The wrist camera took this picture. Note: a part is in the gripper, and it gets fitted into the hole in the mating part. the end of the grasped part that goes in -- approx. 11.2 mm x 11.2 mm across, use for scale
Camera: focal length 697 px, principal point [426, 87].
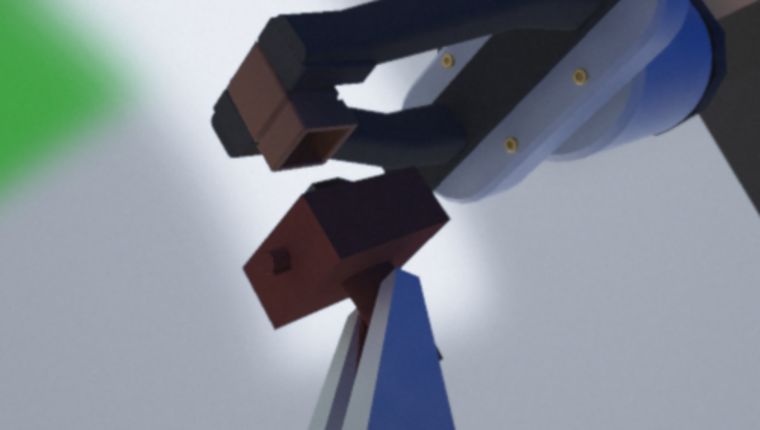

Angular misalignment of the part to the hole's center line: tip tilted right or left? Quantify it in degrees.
Left, 2 degrees
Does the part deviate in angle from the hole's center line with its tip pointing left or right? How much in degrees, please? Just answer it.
Left, 2 degrees
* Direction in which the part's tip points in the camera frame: [-0.54, -0.75, 0.37]
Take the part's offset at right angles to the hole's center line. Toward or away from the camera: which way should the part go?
Away from the camera
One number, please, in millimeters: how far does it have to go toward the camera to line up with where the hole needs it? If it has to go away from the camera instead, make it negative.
-4.9 mm
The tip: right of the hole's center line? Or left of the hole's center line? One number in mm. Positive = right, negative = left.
-3.8
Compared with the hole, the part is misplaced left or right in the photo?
Left
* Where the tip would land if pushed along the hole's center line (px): [294, 148]
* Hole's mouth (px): [315, 148]
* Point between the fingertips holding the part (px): [382, 293]
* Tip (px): [316, 189]
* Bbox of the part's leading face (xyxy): [295, 176, 338, 203]
